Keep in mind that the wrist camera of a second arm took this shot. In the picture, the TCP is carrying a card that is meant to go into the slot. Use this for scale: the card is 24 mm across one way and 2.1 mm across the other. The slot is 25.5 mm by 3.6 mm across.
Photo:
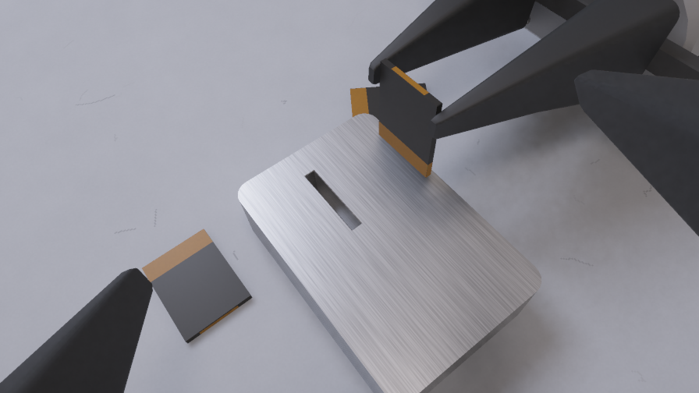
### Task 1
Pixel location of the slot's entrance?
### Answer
(332, 198)

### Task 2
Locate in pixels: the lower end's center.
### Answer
(403, 154)

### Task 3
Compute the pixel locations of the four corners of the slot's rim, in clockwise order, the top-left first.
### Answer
(305, 176), (314, 170), (361, 223), (352, 229)

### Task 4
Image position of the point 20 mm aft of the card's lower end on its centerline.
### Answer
(407, 111)

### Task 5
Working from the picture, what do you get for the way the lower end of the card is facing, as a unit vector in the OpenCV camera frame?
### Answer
[0.04, 0.57, 0.82]

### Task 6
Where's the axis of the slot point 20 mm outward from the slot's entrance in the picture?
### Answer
(327, 161)

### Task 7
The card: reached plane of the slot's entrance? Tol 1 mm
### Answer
yes

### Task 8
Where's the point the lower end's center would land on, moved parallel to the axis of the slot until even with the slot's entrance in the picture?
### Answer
(403, 155)

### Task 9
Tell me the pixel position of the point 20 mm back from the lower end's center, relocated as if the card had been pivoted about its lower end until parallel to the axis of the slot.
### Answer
(407, 113)

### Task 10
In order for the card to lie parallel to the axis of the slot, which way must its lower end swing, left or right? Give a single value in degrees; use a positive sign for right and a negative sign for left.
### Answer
0

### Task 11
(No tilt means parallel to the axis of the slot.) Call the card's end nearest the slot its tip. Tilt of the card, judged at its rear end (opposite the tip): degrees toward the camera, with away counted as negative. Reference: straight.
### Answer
-3°

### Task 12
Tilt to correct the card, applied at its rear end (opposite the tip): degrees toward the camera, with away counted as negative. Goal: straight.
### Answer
3°

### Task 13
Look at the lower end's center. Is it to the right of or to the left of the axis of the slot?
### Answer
right

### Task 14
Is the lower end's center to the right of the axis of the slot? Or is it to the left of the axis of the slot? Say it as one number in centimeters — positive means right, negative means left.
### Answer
2.35

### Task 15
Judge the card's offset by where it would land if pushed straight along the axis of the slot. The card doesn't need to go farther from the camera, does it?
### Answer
No, it doesn't.
